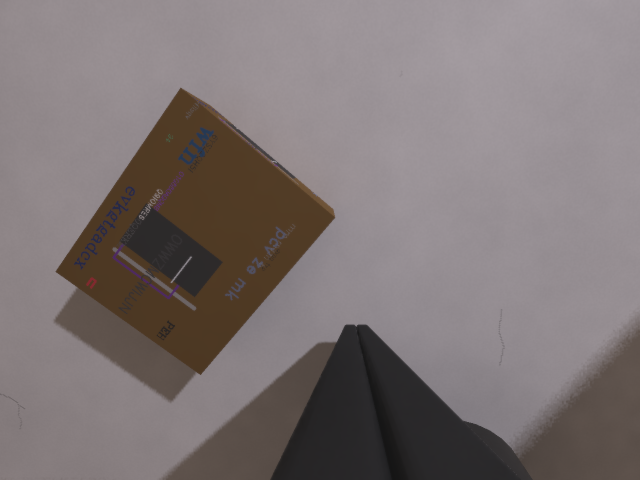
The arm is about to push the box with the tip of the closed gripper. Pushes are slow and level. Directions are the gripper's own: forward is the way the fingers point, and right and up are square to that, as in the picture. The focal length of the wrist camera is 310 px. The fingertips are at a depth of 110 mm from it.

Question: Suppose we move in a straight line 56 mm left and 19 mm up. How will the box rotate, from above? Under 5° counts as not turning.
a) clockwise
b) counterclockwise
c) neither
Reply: a

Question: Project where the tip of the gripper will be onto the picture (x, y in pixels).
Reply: [194, 290]

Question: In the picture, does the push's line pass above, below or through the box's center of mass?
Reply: Below it
